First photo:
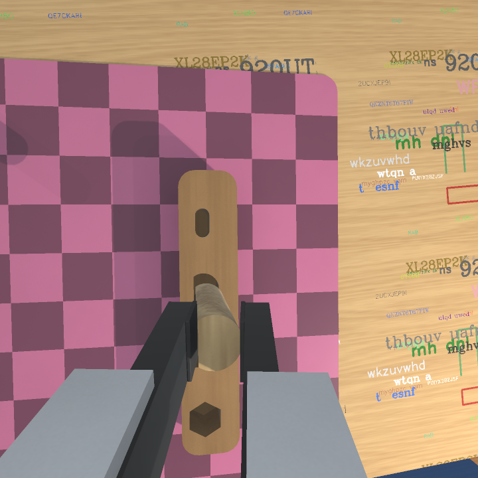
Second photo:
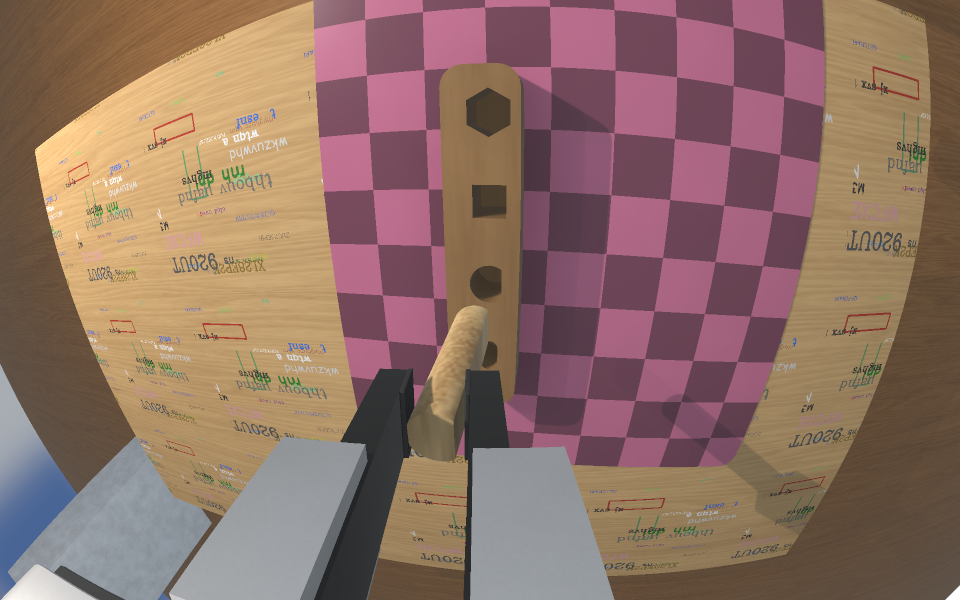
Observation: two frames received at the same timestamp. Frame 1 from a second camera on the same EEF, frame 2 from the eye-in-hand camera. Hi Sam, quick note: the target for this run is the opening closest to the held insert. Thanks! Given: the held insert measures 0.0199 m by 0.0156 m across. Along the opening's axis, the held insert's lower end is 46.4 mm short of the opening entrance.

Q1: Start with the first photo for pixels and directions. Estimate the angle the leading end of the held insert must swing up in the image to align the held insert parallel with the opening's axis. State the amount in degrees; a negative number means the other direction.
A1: 0
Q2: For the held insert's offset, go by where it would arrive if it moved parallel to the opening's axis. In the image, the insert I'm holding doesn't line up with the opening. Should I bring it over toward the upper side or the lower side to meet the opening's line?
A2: lower
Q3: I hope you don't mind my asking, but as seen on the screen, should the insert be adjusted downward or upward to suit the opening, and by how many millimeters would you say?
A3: Downward, 1 mm
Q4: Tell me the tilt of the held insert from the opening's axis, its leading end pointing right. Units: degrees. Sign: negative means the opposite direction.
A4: 0
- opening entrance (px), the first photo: (203, 289)
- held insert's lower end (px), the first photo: (205, 301)
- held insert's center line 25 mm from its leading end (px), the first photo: (208, 311)
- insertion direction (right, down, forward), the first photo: [-0.13, -0.02, 0.99]
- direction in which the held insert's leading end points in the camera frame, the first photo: [-0.13, -0.02, 0.99]
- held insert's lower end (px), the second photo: (475, 325)
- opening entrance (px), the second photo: (489, 284)
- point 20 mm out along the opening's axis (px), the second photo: (484, 299)
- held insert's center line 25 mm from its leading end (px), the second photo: (465, 354)
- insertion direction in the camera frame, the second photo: [0.19, -0.40, 0.90]
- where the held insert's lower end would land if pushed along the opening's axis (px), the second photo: (489, 285)
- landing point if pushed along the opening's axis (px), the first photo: (203, 287)
